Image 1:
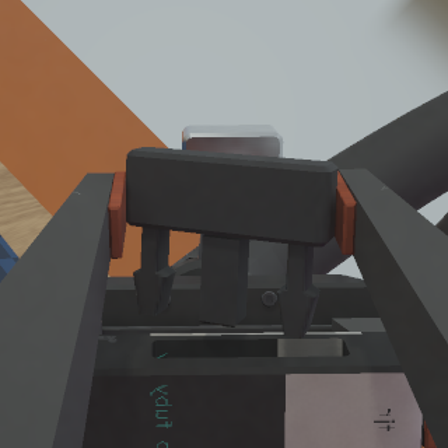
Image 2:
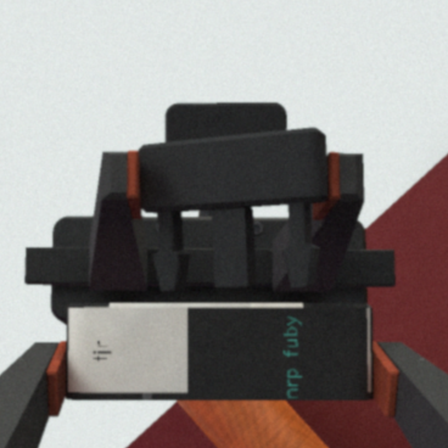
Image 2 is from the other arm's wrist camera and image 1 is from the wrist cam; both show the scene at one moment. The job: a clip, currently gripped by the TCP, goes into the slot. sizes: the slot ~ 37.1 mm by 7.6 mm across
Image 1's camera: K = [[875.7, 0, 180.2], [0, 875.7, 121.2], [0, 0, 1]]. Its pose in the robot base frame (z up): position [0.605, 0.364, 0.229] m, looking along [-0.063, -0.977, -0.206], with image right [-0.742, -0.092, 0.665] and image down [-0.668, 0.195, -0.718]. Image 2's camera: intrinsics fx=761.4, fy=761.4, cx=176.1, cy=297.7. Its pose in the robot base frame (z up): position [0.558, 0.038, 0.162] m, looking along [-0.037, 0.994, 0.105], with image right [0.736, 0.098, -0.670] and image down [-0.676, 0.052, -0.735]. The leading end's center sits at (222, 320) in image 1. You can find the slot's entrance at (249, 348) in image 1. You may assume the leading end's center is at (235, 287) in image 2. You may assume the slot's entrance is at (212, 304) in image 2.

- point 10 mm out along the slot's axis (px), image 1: (249, 298)
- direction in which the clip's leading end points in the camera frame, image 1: [-0.04, 1.00, 0.08]
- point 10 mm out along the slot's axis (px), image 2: (212, 260)
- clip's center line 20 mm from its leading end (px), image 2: (232, 195)
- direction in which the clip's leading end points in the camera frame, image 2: [0.05, 1.00, 0.06]
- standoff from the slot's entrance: 3.5 mm
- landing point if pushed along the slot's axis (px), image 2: (236, 303)
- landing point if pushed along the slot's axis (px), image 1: (222, 337)
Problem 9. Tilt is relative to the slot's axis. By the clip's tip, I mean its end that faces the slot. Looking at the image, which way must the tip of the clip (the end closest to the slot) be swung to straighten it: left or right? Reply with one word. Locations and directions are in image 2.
left
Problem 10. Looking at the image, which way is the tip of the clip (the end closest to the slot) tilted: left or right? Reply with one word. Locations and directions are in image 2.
right
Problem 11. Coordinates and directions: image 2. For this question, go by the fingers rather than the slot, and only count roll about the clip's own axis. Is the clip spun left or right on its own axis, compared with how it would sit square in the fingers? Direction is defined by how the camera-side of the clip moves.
left
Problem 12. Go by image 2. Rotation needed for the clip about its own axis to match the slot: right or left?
right
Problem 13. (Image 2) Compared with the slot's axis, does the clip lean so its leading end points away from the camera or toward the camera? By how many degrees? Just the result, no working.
7° away
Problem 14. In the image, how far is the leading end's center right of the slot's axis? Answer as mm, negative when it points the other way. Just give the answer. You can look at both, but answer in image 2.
5.1
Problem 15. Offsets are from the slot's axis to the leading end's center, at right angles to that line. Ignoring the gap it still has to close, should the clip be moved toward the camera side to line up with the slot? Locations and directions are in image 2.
No
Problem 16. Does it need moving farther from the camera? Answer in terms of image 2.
Yes.
